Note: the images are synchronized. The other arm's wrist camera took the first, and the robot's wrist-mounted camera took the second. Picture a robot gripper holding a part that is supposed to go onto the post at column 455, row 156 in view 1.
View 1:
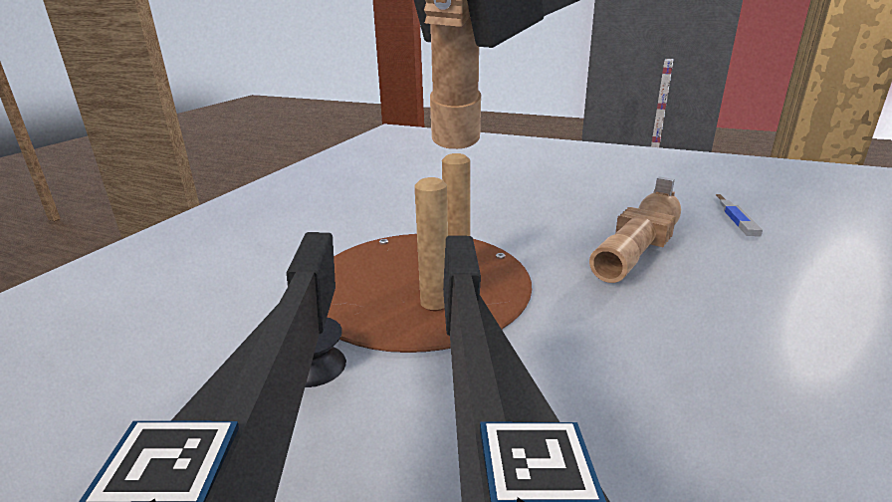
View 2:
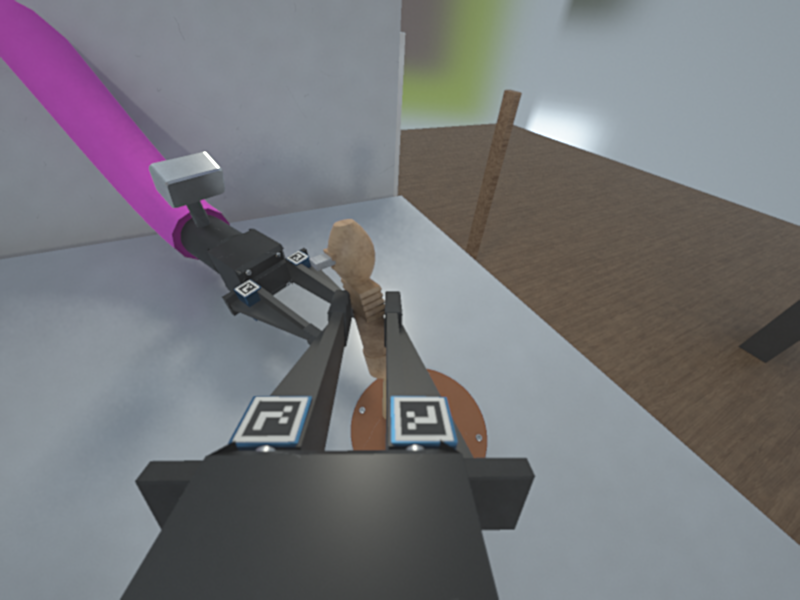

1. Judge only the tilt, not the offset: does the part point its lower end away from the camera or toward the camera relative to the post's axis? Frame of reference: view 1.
Away
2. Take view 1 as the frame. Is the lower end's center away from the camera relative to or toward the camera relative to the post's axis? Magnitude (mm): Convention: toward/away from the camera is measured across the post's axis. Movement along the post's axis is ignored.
37 mm toward
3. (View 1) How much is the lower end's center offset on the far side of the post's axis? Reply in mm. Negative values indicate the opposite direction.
-37
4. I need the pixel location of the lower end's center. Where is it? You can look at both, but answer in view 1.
[455, 136]
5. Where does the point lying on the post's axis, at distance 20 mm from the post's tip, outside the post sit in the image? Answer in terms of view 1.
[455, 115]
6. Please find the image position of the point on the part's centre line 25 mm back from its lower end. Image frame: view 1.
[455, 78]
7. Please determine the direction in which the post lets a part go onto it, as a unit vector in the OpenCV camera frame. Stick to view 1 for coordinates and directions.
[0.02, 0.89, 0.45]
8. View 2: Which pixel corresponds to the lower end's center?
[383, 367]
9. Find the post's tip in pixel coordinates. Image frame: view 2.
[423, 415]
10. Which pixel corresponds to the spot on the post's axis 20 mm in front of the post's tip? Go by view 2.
[426, 399]
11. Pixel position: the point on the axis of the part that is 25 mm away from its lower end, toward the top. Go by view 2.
[375, 339]
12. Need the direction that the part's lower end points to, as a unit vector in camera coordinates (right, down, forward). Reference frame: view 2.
[0.16, 0.83, 0.53]
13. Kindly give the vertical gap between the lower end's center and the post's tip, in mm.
19
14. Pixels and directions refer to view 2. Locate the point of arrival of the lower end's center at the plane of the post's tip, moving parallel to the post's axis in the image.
[382, 383]
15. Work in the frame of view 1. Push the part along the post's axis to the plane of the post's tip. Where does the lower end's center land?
[456, 180]
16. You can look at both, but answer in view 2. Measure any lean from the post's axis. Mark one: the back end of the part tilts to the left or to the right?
left
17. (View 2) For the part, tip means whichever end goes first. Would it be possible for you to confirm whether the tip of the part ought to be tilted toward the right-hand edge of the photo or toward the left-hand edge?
It ought to be tilted toward the left-hand edge.
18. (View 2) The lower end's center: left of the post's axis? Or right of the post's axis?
Left
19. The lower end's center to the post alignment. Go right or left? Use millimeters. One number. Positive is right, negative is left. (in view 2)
31
